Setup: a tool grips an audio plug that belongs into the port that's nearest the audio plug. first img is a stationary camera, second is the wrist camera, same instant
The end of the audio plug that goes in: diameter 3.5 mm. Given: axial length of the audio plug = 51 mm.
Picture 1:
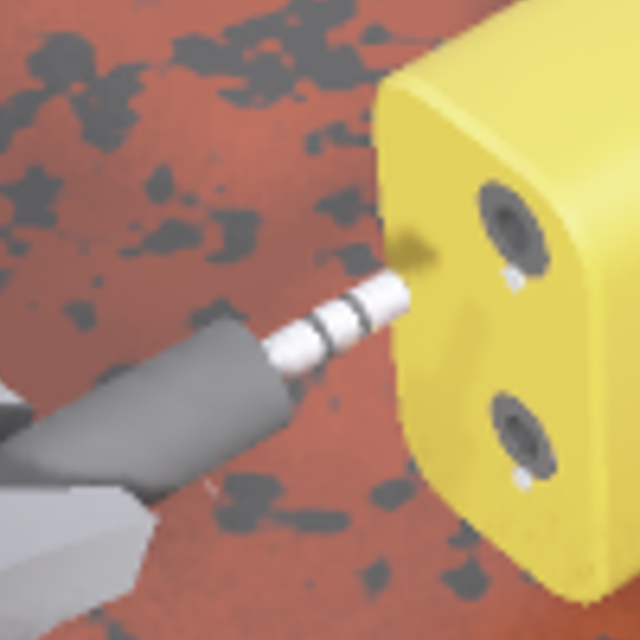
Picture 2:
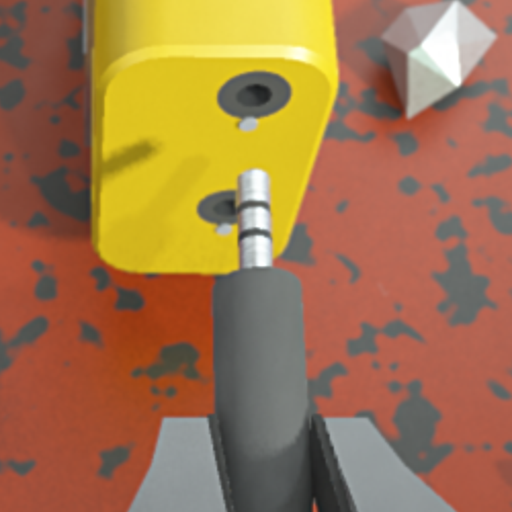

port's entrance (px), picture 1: (513, 230)
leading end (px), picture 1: (400, 289)
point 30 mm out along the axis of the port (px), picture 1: (205, 418)
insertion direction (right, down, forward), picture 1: [0.71, -0.56, 0.42]
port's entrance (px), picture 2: (254, 95)
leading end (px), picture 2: (252, 175)
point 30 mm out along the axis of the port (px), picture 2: (268, 336)
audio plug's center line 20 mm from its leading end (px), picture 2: (258, 340)
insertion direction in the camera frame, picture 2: [0.01, -0.93, 0.38]
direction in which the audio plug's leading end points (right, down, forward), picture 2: [0.04, -0.92, 0.39]
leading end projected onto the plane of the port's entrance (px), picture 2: (247, 94)
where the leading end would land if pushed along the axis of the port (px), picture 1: (507, 224)

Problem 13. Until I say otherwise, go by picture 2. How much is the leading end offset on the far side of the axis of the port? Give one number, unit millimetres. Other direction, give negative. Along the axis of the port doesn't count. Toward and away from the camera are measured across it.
-0.2

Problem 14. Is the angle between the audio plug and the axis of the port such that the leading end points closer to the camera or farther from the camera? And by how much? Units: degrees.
1° farther

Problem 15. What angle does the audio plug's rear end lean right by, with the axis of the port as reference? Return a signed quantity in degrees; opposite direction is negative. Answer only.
-1

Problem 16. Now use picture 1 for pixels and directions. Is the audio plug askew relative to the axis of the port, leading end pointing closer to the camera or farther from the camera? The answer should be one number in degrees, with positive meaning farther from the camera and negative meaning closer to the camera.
0
